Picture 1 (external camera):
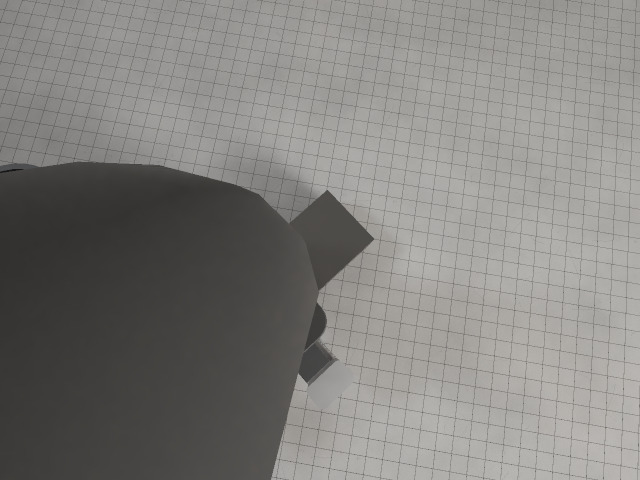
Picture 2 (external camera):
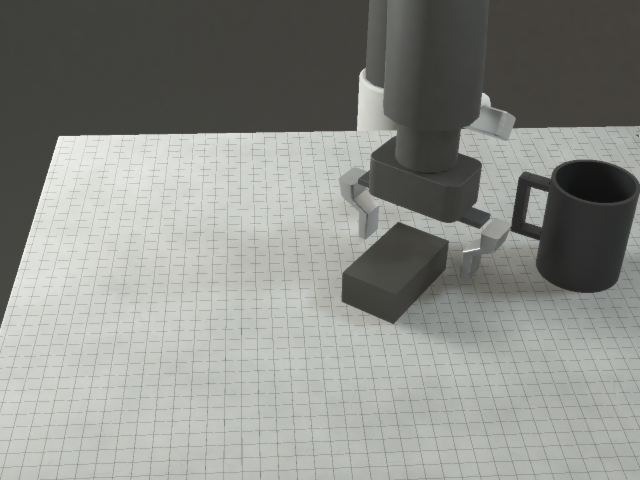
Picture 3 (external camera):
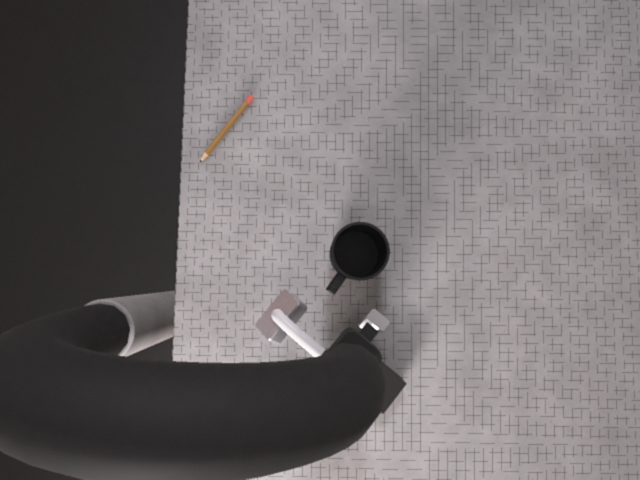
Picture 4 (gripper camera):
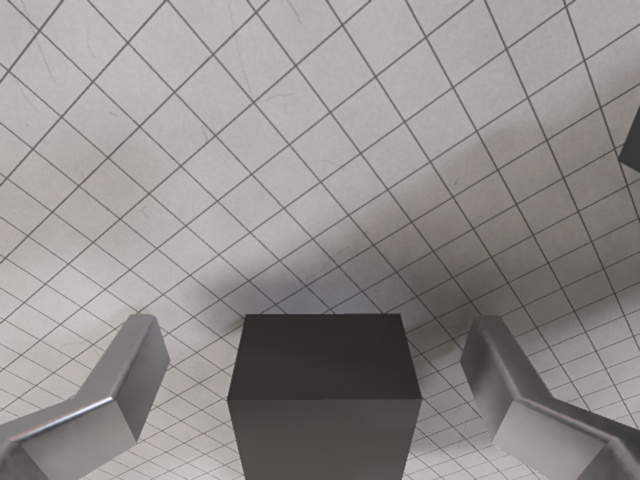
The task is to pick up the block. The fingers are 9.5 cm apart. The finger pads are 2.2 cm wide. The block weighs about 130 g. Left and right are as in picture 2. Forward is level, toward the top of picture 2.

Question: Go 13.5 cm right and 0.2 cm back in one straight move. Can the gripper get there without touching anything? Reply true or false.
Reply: false
